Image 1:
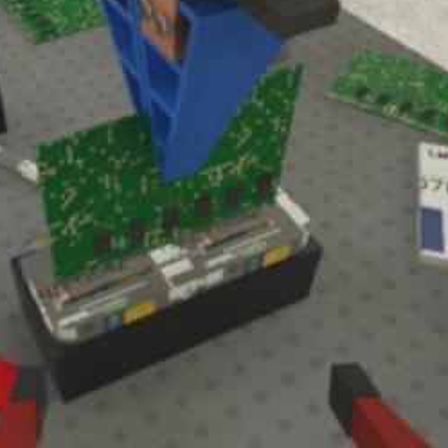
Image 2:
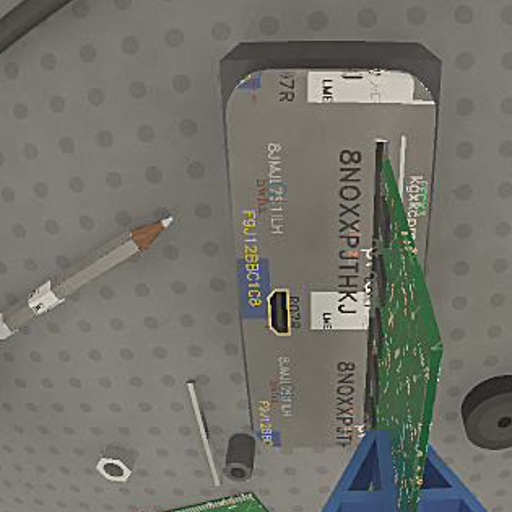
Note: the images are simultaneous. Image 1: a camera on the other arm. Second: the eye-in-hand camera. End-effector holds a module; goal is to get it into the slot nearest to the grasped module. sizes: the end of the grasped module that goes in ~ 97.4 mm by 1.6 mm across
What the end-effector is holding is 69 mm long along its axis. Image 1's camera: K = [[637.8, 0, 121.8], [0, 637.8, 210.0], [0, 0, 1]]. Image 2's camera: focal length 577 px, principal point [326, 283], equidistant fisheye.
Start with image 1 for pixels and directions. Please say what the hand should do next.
It's lined up and straight, so guide it straight in.
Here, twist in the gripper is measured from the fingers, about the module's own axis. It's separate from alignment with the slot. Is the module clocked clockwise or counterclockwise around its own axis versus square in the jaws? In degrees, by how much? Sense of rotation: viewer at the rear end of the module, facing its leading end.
0°
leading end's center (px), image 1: [170, 242]
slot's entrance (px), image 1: [170, 261]
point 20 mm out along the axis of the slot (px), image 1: [171, 228]
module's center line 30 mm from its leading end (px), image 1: [173, 188]
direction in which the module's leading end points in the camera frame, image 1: [0.03, 0.70, 0.72]
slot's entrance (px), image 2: [373, 312]
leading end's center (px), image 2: [376, 336]
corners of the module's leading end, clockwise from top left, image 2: [381, 169], [388, 169], [371, 454], [366, 454]
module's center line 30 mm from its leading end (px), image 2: [385, 416]
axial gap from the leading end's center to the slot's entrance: 11.5 mm
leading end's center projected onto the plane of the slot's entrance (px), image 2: [373, 312]
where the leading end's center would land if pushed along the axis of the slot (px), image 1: [170, 261]
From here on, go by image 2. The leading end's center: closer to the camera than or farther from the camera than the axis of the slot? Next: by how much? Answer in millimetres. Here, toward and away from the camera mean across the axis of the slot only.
0.0 mm
